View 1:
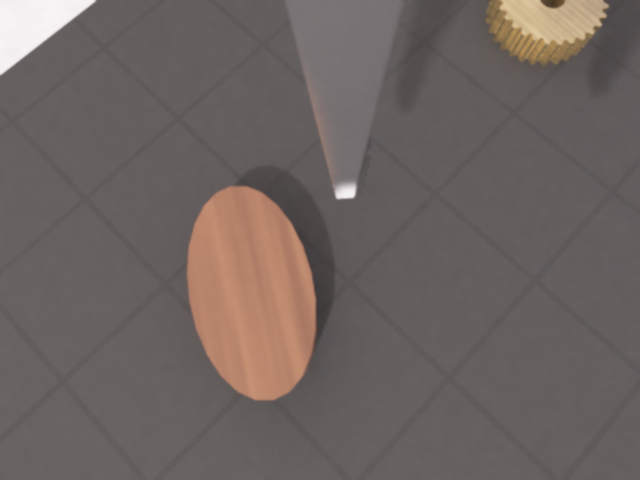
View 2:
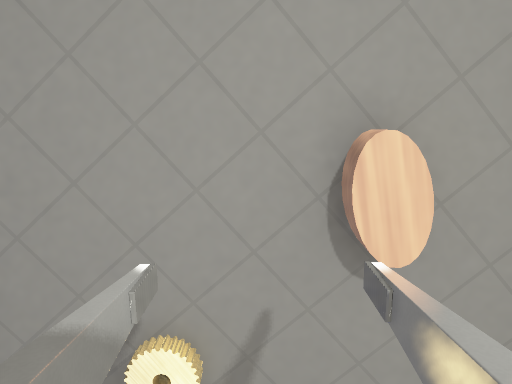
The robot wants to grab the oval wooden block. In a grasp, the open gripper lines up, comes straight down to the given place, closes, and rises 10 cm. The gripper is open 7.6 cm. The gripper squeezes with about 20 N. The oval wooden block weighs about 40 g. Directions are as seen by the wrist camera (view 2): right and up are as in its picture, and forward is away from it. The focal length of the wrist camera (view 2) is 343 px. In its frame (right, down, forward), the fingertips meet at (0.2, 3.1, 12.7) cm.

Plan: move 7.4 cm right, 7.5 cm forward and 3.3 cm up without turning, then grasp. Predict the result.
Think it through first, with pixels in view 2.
Open fingertips: (319, 188) and (449, 187)
Their height above the table: 1.1 cm
Way in: clear.
The fingers overlap it by 1.3 cm from their tips.
Width at the pads: 4.4 cm
Once gripped, the pads press on it head-on.
Weight: about 40 g
Center of mass: (385, 197), 0.5 cm horizontally from the middle of where it's gripped
The pads can hold that.
Answer: It's held firmly, and lifts cleanly.
